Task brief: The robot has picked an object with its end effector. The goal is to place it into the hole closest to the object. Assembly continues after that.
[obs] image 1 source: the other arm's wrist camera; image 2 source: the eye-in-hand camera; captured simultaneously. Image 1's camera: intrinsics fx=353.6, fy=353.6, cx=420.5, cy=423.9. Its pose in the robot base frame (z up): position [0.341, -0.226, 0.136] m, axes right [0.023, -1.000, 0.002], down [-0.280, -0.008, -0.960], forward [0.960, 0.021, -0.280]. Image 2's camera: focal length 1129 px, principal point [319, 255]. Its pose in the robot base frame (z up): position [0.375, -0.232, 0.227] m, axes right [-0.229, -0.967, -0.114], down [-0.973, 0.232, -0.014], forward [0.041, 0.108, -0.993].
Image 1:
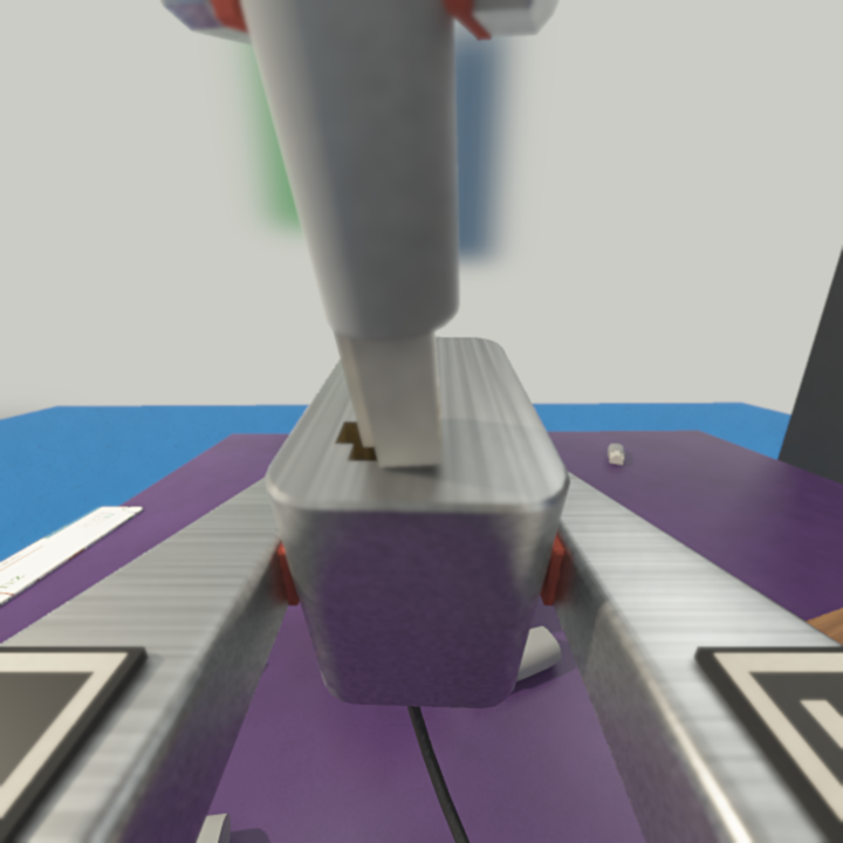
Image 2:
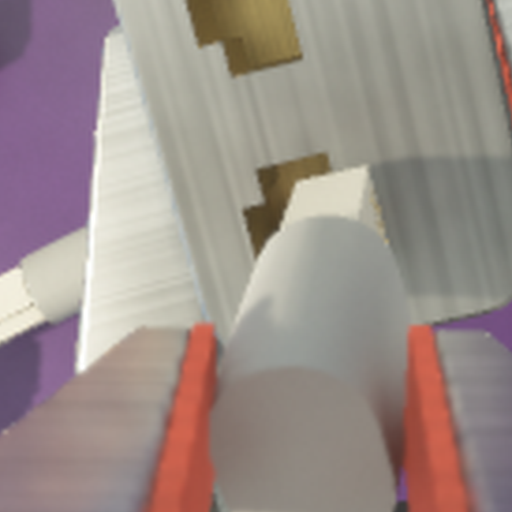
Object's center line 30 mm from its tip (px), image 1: [365, 80]
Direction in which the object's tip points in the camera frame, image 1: [0.09, 0.77, 0.63]
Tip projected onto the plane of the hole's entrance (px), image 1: [413, 439]
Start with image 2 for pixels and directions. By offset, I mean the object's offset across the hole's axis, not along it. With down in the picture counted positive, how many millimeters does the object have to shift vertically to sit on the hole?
-1 mm
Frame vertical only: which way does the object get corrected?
Toward the top
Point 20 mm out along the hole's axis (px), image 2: [289, 273]
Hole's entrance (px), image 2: [306, 221]
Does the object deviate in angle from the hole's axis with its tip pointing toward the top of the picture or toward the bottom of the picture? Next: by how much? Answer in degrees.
Up, 9.5°
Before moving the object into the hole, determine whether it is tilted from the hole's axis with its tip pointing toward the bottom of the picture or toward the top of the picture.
Up
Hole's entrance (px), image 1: [384, 432]
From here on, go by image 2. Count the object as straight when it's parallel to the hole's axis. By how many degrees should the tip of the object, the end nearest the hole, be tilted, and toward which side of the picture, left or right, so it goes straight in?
2.4° to the left
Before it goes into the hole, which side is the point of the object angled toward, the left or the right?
It's angled toward the right.
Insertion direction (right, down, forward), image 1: [0.00, 0.86, 0.51]
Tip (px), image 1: [412, 431]
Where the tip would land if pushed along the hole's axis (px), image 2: [348, 228]
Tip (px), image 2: [348, 231]
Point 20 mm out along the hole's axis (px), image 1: [372, 254]
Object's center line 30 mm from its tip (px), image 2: [316, 392]
